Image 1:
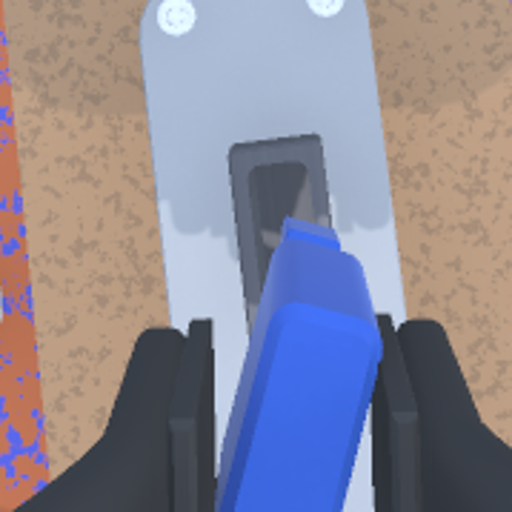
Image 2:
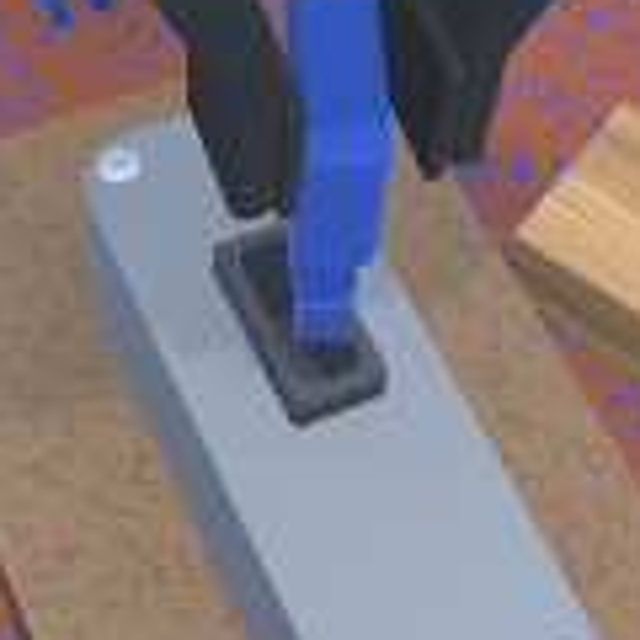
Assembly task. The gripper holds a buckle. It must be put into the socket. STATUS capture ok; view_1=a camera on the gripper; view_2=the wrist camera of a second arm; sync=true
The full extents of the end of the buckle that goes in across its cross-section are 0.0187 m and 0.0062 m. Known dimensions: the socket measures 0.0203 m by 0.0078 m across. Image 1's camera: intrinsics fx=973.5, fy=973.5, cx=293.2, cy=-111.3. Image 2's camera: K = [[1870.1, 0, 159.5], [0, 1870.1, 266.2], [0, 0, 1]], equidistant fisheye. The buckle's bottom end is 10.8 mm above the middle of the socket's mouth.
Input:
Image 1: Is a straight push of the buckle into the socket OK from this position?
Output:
No. Twist the buckle 22 deg counterclockwise, as seen from its rear end. Shift the buckle 0.7 mm left and 2.8 mm closer to the camera. Then guide it straight in.
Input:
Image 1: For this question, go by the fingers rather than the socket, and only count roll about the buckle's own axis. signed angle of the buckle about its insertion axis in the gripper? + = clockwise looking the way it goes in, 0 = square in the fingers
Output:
+17°
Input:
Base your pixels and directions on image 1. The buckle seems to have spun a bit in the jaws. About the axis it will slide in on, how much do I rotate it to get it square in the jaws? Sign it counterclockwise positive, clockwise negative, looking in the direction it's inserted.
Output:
17°
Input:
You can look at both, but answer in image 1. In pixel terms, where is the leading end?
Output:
(291, 294)
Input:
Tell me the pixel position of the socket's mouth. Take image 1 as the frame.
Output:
(286, 243)
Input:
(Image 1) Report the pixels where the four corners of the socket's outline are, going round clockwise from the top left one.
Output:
(246, 166), (306, 159), (326, 321), (265, 329)
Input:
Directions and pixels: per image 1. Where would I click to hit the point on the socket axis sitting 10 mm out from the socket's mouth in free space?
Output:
(286, 268)
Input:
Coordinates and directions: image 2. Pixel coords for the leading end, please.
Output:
(317, 277)
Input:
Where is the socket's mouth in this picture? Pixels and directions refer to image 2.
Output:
(299, 308)
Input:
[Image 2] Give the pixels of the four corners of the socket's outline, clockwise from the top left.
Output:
(234, 253), (293, 232), (366, 365), (305, 388)
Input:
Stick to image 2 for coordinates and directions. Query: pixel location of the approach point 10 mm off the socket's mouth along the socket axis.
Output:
(303, 262)
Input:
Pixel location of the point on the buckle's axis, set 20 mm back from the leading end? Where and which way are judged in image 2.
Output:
(327, 174)
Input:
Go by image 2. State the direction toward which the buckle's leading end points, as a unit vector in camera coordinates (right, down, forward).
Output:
[0.01, 0.54, 0.84]
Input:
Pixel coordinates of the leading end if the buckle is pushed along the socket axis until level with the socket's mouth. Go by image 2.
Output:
(311, 326)
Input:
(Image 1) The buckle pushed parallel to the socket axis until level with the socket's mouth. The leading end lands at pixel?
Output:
(291, 266)
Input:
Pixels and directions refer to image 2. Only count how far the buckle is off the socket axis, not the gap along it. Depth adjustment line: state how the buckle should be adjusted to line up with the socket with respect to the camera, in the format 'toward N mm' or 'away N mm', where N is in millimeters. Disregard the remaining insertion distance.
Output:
away 2.3 mm
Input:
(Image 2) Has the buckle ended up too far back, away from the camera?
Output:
No
